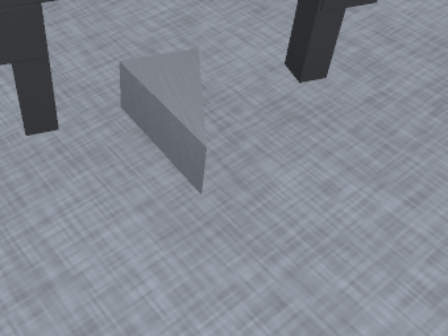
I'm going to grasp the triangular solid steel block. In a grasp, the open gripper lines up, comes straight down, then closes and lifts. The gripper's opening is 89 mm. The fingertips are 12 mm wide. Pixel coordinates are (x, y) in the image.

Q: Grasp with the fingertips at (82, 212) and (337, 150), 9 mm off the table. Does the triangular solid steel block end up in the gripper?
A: Yes.
